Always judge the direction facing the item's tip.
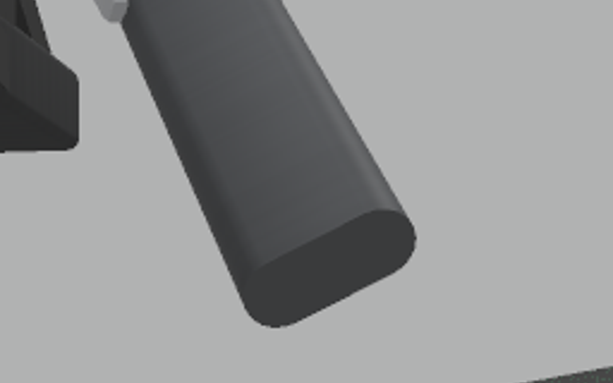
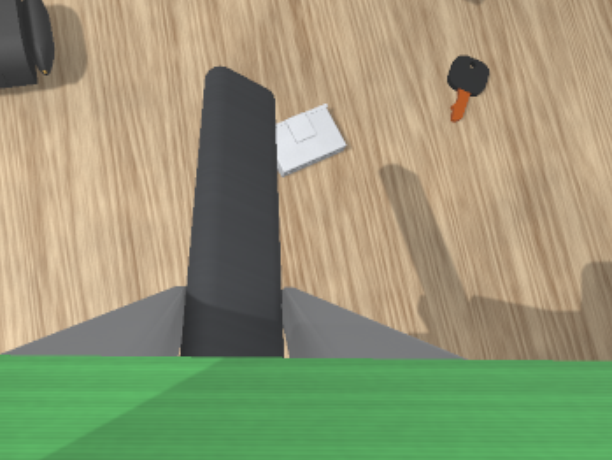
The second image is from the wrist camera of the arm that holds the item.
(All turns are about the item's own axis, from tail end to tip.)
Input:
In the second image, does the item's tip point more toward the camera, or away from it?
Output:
away
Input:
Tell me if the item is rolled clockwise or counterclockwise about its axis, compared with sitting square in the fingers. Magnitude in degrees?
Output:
counterclockwise, 30°
